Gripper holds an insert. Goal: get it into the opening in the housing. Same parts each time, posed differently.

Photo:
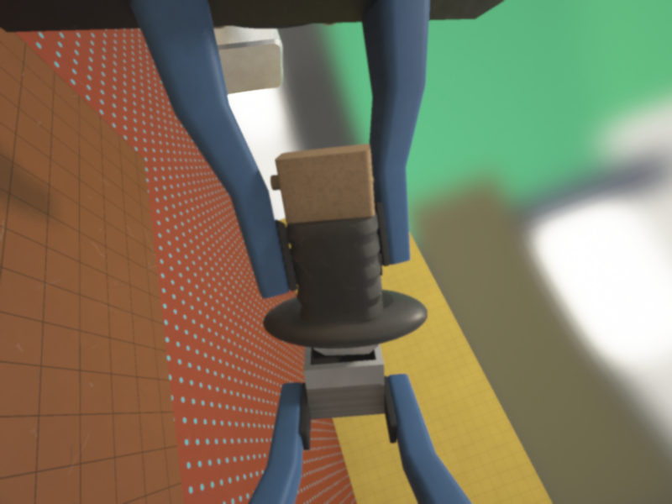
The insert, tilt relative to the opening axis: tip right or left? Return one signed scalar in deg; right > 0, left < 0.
2
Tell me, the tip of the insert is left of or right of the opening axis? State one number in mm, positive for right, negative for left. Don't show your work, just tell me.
2
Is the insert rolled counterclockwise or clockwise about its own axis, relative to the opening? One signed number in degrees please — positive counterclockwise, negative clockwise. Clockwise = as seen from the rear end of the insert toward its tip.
-6
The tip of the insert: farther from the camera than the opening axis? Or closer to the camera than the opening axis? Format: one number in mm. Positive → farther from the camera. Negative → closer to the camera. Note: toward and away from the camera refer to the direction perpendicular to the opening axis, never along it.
-1
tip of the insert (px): (347, 347)
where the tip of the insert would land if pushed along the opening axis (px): (347, 352)
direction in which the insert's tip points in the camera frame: [0.11, 0.90, 0.43]

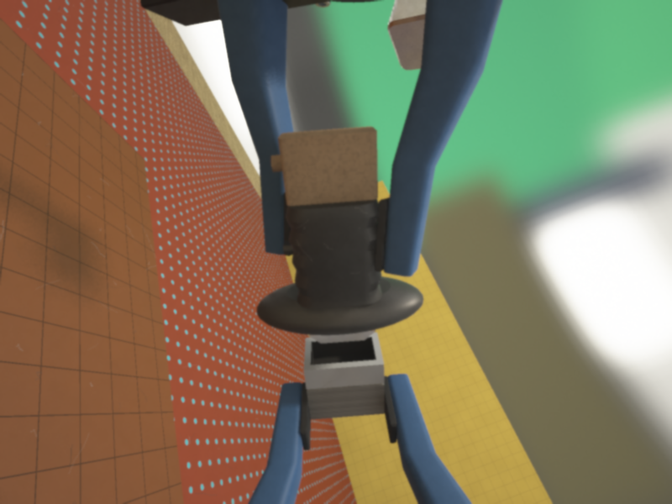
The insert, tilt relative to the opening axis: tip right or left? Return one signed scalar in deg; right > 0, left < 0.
0
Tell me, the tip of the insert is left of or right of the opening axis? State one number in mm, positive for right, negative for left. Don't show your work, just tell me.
0
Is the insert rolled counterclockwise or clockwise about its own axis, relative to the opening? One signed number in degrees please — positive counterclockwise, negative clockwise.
0
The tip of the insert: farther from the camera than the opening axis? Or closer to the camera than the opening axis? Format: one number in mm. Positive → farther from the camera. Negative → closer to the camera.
0
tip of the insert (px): (342, 334)
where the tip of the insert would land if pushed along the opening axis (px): (343, 350)
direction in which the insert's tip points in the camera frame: [0.07, 0.89, 0.44]

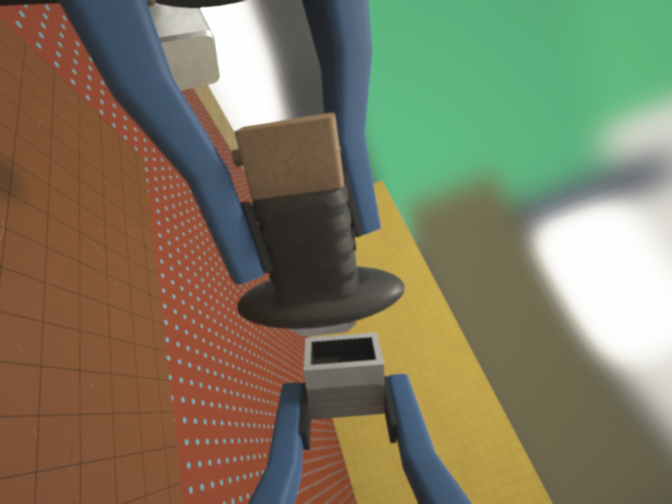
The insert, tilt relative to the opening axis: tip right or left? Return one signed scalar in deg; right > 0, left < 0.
4
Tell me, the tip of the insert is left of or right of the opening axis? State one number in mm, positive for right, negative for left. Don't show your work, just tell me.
-5
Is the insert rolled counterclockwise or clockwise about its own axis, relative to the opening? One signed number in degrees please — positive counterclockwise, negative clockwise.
-2
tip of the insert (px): (325, 327)
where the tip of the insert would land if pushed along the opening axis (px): (328, 351)
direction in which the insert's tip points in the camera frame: [0.14, 0.88, 0.45]

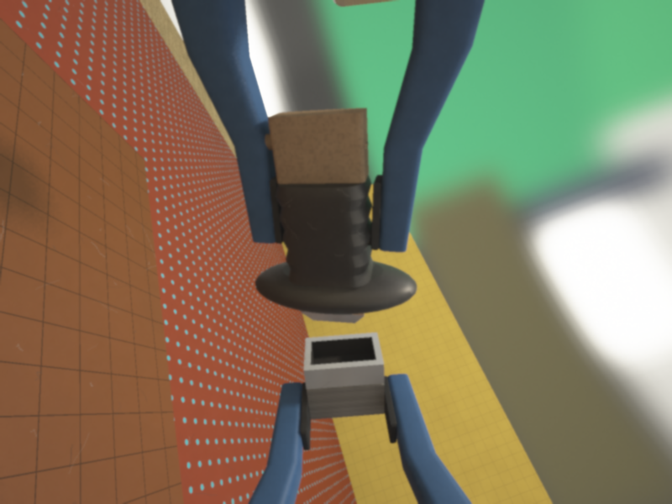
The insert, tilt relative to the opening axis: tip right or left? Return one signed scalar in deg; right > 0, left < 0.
0
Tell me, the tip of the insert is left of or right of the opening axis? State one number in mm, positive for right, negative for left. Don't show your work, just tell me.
-1
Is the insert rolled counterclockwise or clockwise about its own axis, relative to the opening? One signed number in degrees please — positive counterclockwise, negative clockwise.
-13
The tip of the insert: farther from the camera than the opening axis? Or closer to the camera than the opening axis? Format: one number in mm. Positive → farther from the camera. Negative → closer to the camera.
5
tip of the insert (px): (335, 315)
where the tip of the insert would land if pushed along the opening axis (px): (338, 341)
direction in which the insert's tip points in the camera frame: [0.07, 0.88, 0.47]

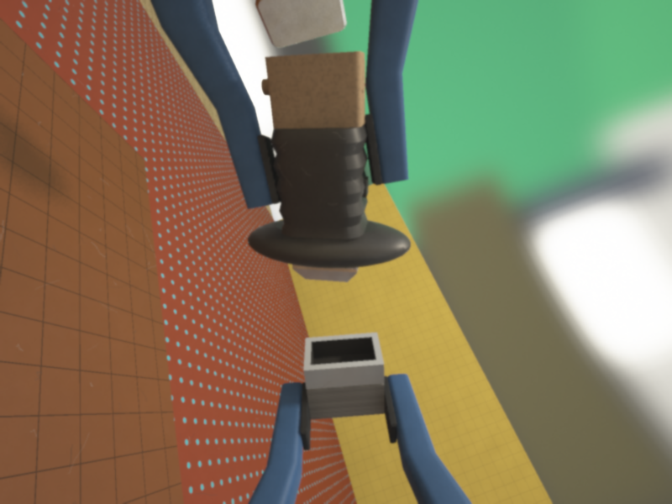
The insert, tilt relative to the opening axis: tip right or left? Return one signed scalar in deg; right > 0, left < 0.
-2
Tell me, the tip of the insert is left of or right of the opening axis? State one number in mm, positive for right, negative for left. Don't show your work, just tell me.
-3
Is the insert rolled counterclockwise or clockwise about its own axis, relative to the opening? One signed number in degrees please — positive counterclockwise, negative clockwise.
-13
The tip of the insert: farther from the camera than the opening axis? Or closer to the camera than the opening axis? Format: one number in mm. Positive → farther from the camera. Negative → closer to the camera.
10
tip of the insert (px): (328, 275)
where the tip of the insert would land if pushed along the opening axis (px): (333, 332)
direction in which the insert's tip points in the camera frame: [0.04, 0.89, 0.45]

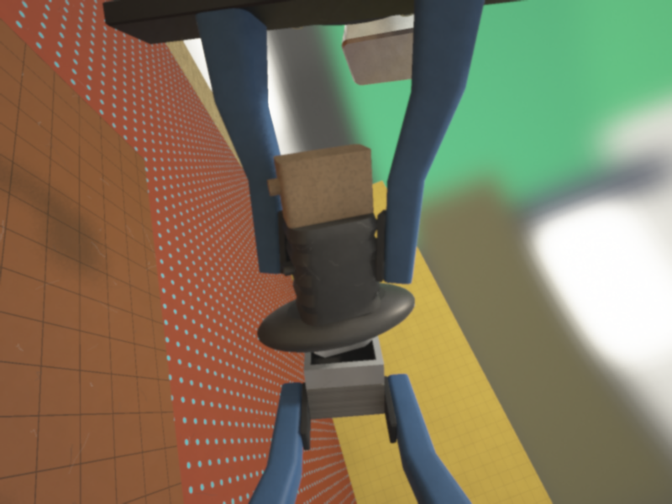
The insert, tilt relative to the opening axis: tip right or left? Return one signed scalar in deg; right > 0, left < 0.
1
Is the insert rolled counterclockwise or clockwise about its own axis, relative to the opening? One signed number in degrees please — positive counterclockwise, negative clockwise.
14
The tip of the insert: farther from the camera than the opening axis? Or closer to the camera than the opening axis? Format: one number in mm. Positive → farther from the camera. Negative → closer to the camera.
0
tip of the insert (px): (342, 344)
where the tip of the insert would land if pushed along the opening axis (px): (342, 349)
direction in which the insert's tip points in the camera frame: [0.09, 0.89, 0.45]

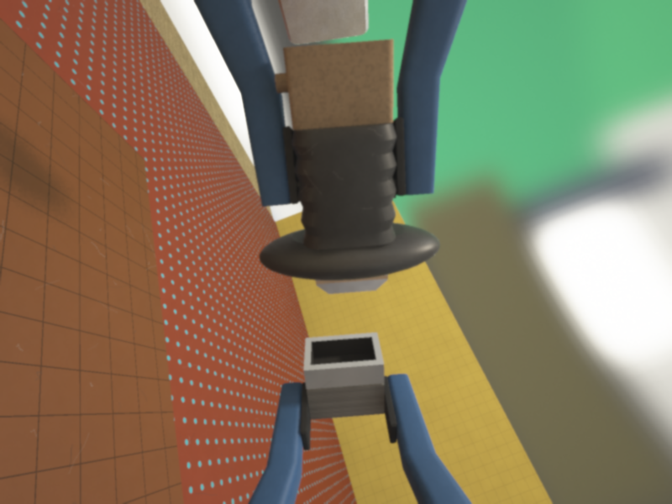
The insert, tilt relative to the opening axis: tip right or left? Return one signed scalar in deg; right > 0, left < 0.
0
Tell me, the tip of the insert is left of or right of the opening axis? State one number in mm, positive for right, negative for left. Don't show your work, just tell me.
4
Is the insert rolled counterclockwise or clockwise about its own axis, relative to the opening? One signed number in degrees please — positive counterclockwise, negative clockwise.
0
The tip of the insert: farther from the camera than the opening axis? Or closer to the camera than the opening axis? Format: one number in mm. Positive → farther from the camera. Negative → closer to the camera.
0
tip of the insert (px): (351, 286)
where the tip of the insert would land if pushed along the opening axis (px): (354, 348)
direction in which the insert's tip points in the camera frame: [0.07, 0.89, 0.45]

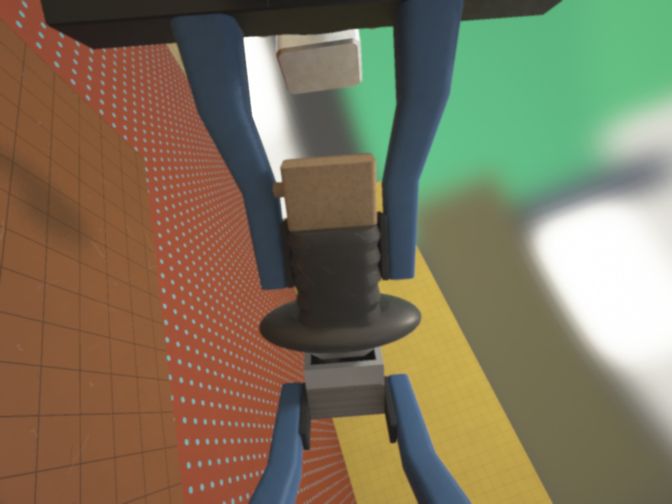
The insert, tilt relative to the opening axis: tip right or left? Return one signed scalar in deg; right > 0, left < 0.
0
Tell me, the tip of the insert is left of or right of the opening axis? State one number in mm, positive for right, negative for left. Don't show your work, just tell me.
0
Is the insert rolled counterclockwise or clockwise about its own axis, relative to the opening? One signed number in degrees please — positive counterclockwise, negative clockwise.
0
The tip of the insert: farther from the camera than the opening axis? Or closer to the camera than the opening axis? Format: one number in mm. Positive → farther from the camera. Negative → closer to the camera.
0
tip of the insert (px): (342, 350)
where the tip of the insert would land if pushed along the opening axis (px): (342, 350)
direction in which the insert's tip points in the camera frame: [0.07, 0.89, 0.45]
